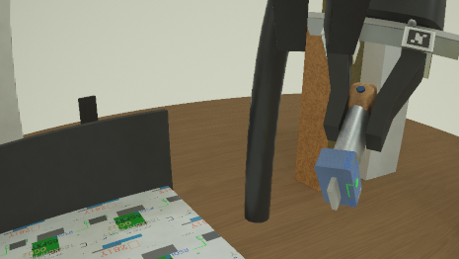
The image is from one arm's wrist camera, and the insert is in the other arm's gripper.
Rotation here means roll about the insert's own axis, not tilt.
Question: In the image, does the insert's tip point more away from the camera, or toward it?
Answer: Toward
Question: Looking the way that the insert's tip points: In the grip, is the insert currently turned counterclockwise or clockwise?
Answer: Clockwise
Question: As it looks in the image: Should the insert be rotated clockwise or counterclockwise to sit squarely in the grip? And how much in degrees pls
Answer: Clockwise, 8 deg
